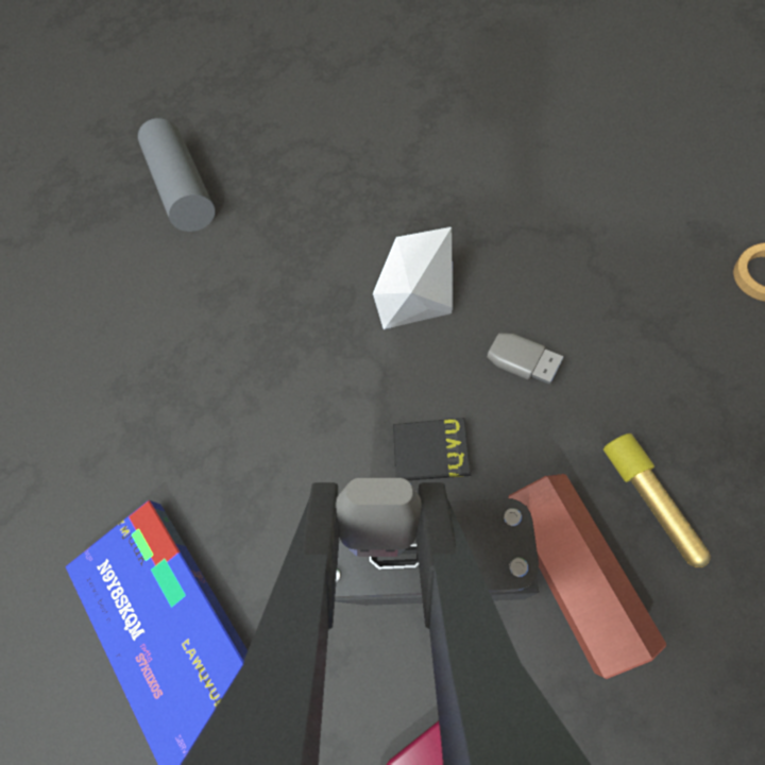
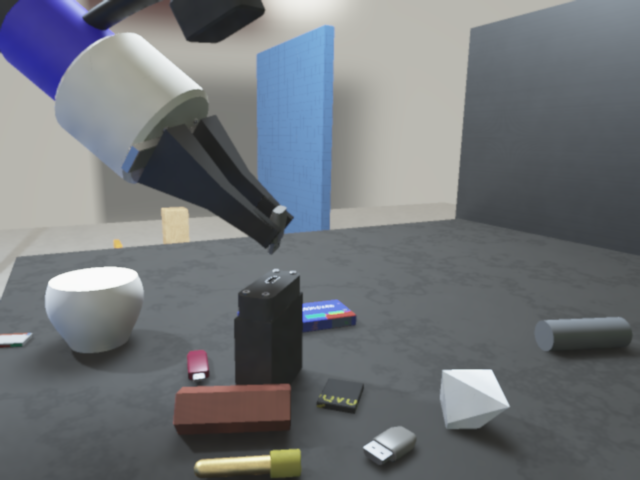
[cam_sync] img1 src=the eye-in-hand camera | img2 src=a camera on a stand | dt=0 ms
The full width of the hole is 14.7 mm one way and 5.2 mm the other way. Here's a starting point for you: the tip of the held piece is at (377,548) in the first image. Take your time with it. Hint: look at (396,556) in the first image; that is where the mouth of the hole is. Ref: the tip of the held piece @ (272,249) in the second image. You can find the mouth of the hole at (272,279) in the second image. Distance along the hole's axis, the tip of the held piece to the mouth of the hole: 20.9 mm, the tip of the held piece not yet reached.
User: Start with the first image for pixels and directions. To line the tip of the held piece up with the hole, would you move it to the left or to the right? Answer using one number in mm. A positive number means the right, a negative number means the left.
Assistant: 1.8
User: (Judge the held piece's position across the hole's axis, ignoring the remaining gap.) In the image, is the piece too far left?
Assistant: Yes
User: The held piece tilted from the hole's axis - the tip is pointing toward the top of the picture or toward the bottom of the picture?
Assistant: down
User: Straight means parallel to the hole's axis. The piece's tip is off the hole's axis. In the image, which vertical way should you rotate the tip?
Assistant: Up
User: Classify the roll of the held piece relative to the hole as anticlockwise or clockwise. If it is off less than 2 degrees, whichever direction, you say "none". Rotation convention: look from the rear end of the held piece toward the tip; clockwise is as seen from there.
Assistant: none
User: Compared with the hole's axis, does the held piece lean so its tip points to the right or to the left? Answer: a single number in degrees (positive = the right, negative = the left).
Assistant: -11
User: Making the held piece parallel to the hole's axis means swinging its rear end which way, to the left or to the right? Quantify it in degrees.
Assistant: left, 11 degrees
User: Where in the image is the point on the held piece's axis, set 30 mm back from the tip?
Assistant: (379,493)
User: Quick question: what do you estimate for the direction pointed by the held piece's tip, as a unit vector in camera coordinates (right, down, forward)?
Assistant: [-0.02, 0.61, 0.79]
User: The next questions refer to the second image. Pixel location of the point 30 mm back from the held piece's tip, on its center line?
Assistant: (279,210)
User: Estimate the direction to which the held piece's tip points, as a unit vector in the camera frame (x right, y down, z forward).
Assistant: [-0.19, 0.87, 0.44]
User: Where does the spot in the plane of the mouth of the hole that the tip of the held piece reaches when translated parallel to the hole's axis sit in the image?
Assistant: (273,279)
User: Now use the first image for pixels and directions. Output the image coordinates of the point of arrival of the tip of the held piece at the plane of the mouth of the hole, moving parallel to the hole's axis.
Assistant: (390,556)
